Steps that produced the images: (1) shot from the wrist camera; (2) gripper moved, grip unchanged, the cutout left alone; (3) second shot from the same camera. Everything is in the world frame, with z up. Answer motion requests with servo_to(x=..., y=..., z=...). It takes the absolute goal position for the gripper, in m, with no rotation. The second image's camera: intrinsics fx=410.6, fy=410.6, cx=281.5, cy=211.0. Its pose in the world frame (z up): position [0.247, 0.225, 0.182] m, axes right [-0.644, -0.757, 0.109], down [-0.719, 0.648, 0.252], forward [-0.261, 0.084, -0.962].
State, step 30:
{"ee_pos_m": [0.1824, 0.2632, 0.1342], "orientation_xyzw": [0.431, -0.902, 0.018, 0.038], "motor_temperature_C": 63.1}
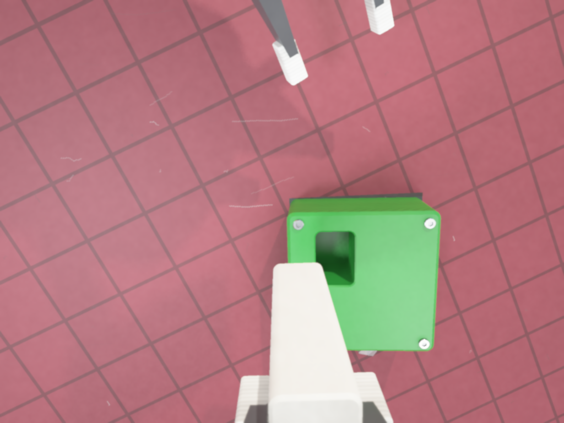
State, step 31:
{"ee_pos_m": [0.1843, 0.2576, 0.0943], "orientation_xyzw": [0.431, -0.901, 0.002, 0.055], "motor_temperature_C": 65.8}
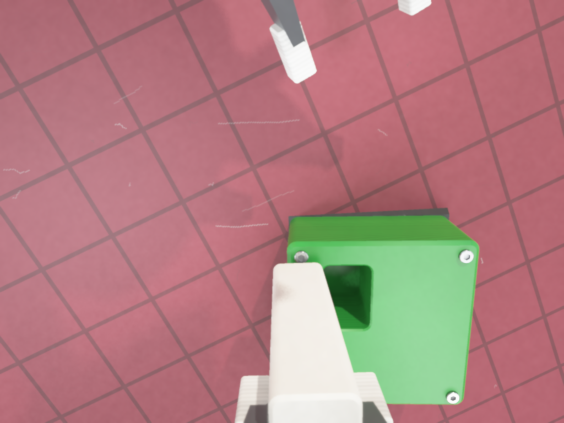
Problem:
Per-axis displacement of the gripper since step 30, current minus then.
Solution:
[0.0019, -0.0056, -0.0399]
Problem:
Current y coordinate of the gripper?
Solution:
0.2576 m
